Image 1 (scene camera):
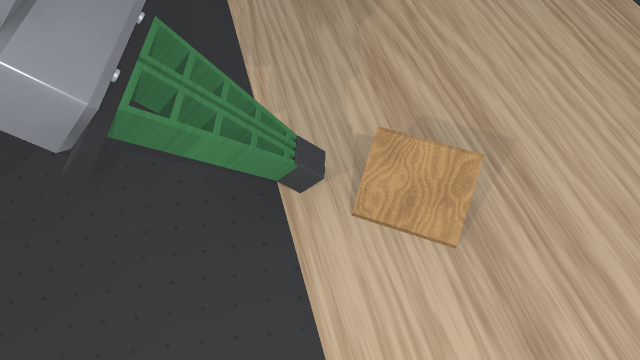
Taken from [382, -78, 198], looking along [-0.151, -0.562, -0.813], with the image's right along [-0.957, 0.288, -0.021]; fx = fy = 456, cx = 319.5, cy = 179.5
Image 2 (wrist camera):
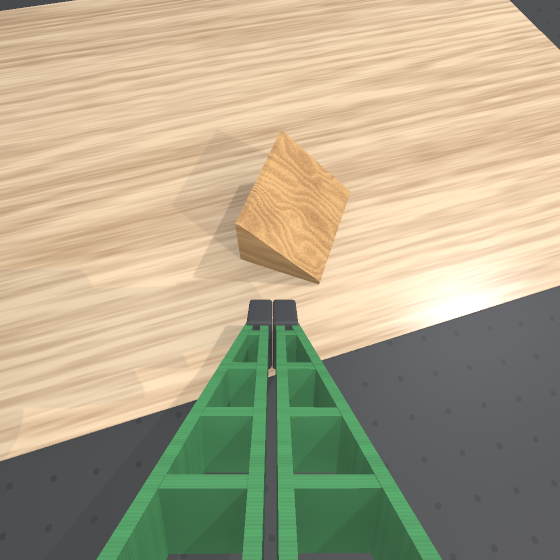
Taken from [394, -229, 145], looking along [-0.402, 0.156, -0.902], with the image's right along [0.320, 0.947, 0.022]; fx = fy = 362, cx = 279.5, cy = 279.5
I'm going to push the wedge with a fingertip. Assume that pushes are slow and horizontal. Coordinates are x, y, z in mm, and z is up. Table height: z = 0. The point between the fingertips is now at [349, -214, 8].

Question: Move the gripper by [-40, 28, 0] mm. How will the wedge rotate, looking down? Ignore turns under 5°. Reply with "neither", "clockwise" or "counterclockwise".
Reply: counterclockwise

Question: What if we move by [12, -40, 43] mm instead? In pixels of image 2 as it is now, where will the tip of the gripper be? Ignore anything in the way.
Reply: [139, 353]
